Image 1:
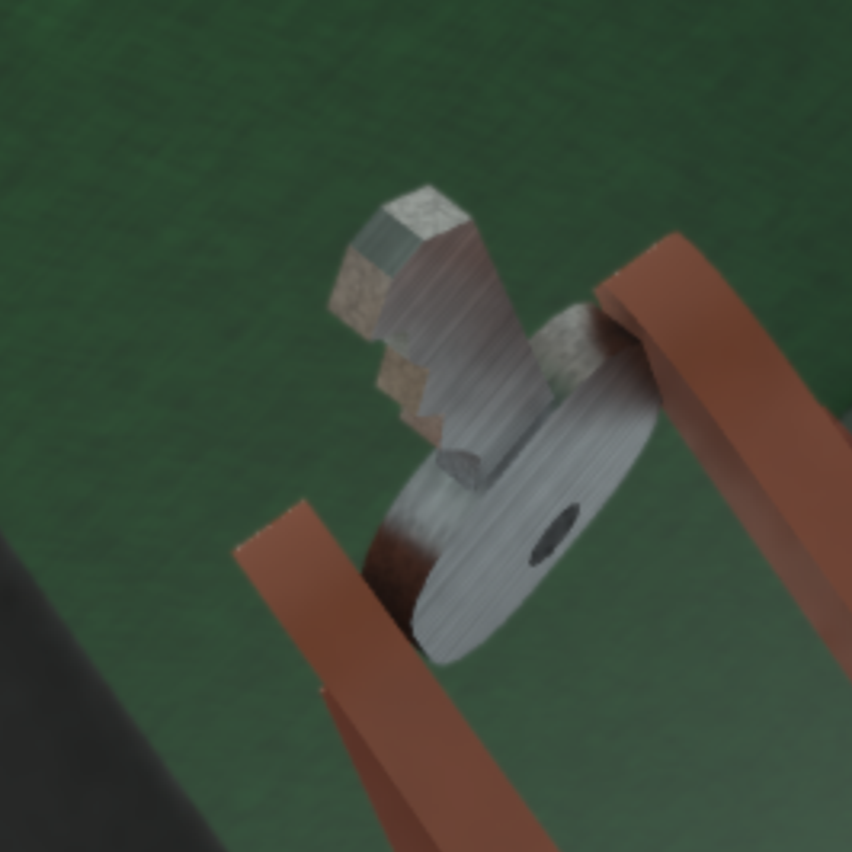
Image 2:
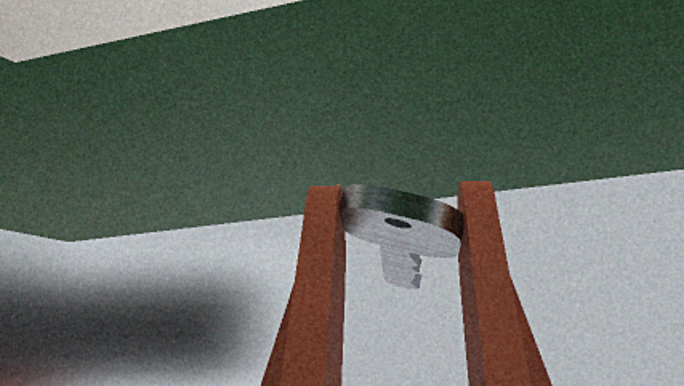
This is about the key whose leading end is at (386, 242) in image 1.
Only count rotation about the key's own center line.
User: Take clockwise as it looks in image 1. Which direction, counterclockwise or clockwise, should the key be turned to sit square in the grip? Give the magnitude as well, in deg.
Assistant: Clockwise, 14.8°
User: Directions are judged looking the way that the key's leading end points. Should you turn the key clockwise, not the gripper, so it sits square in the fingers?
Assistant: No
